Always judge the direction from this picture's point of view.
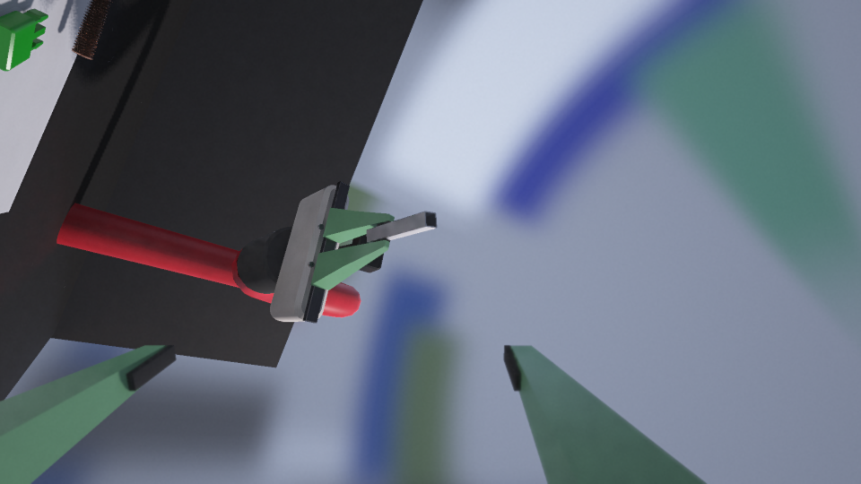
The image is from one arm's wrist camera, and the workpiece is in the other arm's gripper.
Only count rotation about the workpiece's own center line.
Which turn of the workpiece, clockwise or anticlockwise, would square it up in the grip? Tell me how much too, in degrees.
16° clockwise
